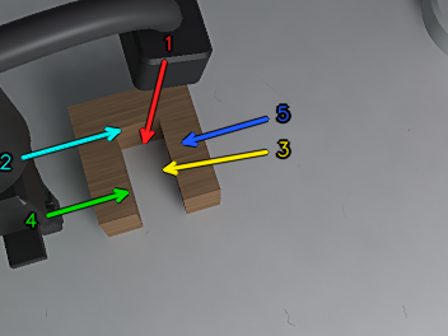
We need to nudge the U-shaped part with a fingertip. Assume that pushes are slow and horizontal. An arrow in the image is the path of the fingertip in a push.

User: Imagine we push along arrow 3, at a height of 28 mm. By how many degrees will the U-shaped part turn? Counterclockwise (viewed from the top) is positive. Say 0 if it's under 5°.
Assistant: -16
